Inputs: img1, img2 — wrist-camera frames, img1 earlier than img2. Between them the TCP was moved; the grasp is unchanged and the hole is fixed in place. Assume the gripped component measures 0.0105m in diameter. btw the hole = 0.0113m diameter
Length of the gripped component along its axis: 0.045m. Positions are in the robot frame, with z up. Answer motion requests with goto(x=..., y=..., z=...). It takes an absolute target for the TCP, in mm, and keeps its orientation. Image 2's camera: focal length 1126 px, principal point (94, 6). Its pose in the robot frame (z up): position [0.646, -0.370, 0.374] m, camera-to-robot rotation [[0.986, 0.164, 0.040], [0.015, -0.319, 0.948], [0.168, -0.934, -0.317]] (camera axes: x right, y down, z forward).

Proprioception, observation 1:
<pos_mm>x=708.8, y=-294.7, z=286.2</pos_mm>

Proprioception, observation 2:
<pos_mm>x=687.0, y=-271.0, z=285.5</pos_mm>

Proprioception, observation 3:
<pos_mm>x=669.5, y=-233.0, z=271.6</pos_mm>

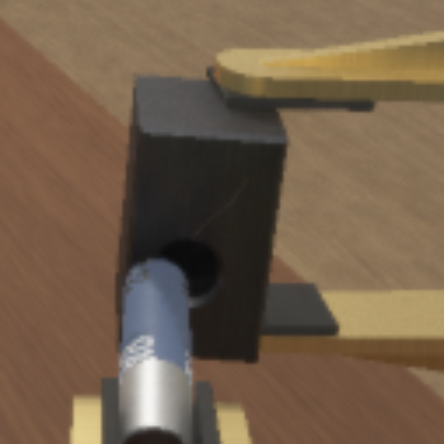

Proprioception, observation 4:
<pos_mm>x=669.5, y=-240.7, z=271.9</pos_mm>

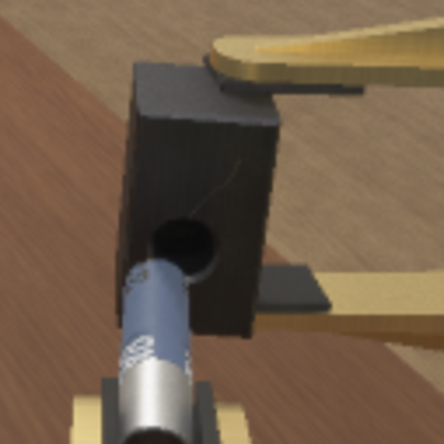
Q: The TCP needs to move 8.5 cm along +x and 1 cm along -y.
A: goto(x=754.5, y=-250.7, z=271.9)

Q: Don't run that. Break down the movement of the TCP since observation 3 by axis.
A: x=0.0, y=-7.7, z=0.3
